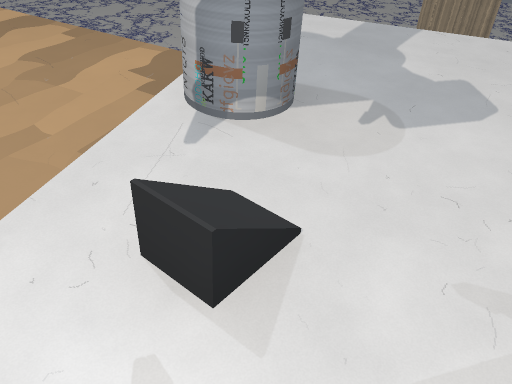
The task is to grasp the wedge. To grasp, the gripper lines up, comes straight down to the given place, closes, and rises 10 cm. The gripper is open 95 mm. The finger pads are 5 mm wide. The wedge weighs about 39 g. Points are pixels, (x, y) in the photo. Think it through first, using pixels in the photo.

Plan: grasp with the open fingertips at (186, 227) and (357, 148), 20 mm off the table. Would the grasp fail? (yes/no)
Way in: a finger hits the wedge at (174, 201).
Answer: yes
